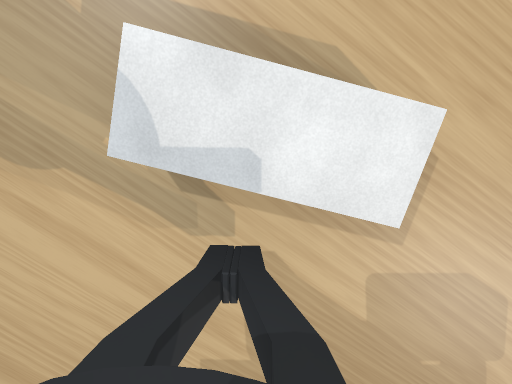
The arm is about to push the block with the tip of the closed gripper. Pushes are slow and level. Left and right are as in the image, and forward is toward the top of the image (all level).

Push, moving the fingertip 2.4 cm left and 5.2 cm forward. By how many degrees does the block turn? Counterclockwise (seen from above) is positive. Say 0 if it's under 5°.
-20
